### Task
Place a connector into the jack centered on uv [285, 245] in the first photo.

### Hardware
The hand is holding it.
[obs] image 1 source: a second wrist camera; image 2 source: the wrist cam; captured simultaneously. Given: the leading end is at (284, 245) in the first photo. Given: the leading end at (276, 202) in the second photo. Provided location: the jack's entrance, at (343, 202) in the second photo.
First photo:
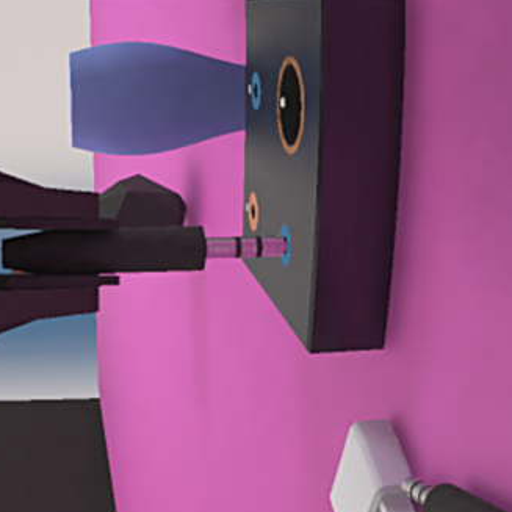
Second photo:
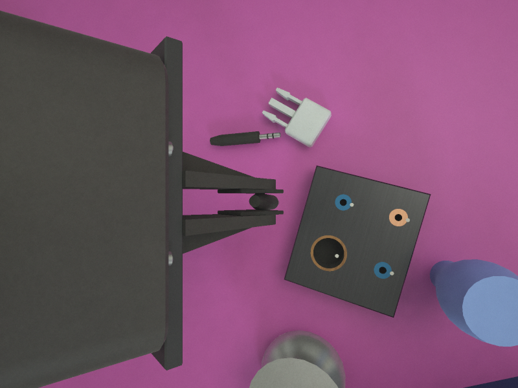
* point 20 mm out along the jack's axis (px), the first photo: (192, 247)
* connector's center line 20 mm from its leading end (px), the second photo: (268, 202)
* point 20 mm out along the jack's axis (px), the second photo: (344, 201)
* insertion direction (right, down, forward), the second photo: [0.23, 0.03, 0.97]
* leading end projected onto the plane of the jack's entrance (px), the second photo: (279, 202)
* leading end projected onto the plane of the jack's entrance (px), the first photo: (340, 244)
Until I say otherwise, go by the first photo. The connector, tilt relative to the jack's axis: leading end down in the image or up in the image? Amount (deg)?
0°
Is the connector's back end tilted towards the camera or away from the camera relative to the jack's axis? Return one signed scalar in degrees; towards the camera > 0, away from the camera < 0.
0
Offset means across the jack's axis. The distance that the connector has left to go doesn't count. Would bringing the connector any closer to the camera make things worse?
Yes
